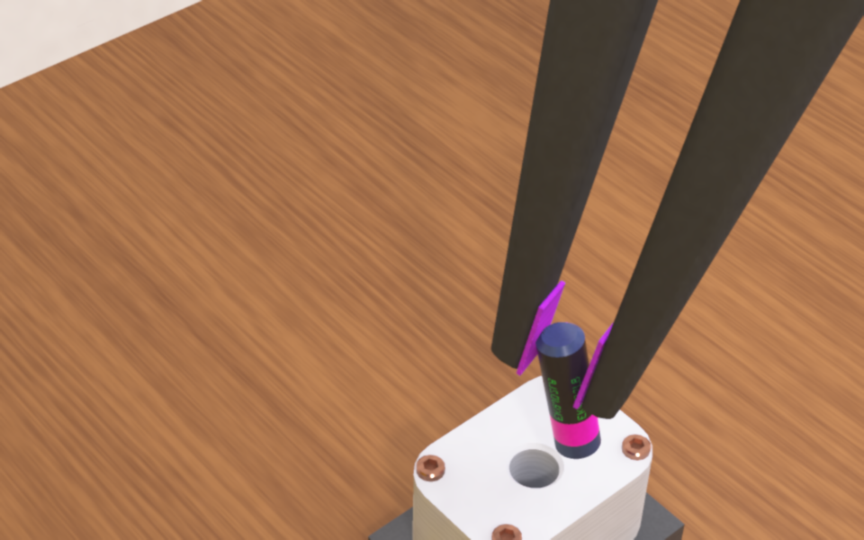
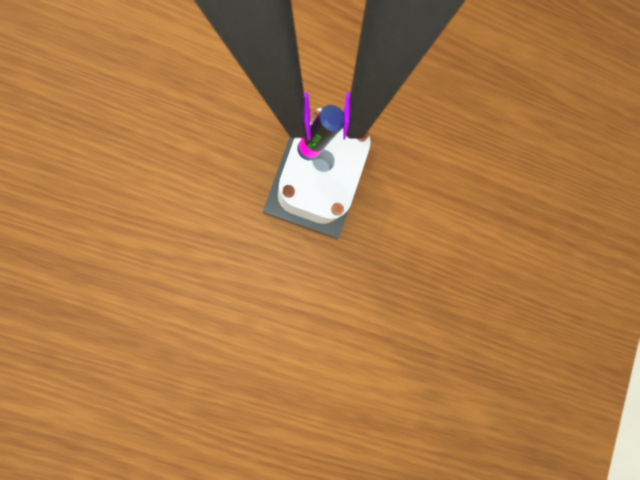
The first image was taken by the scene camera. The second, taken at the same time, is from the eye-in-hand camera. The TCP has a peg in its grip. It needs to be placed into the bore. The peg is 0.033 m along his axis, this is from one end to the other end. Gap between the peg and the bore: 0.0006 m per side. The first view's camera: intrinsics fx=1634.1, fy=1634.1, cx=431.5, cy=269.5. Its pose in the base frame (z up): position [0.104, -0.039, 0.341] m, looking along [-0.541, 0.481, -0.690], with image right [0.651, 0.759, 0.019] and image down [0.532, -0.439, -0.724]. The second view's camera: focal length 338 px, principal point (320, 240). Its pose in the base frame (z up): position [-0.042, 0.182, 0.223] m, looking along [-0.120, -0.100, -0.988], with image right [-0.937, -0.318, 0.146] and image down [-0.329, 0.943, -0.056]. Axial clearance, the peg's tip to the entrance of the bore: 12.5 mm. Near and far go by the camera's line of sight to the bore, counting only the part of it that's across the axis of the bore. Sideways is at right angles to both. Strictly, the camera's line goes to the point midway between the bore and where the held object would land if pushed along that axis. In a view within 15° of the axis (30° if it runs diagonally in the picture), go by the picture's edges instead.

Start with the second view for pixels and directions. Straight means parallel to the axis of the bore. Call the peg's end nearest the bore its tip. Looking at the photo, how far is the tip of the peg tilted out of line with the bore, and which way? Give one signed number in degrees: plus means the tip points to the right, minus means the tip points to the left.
-8°
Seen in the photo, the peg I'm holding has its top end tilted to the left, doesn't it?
No
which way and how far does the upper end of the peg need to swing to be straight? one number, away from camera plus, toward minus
-8°
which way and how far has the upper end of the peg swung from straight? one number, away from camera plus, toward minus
+8°
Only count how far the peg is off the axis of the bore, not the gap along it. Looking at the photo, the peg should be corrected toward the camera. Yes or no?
No
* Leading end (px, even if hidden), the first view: (578, 446)
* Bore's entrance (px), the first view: (534, 465)
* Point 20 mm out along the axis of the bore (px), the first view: (540, 404)
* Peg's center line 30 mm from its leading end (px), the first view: (560, 344)
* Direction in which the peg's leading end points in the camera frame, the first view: [0.18, 0.74, 0.65]
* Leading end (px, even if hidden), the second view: (306, 150)
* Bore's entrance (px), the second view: (324, 160)
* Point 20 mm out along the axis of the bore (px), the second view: (331, 146)
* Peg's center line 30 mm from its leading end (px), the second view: (331, 119)
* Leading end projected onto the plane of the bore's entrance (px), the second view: (303, 159)
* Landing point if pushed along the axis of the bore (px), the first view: (574, 483)
